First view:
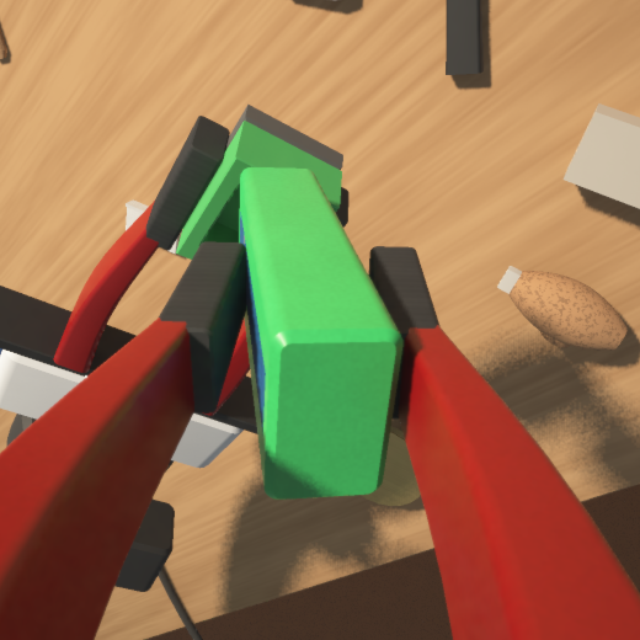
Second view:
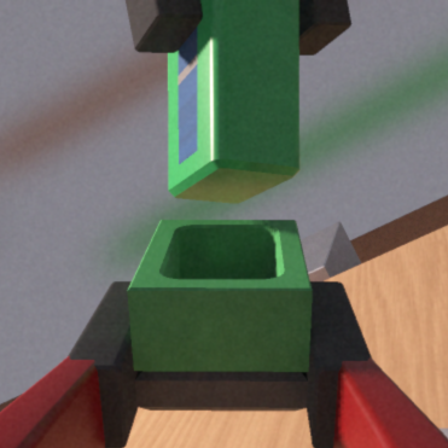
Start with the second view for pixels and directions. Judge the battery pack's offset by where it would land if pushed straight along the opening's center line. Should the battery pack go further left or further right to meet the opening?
left
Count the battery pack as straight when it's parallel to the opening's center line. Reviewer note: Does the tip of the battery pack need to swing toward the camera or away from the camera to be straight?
The tip needs to swing 26° away from the camera.
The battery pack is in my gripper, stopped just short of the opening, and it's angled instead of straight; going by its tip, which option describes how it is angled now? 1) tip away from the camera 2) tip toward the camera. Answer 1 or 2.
2
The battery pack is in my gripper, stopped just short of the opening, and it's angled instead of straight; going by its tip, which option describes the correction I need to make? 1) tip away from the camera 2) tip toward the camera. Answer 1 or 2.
1
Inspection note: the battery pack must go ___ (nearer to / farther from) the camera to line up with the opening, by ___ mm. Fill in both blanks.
Nearer to, 14 mm
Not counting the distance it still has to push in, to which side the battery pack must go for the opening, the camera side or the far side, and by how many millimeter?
To the camera side, 14 mm.
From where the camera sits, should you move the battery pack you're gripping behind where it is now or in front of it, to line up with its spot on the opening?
In front
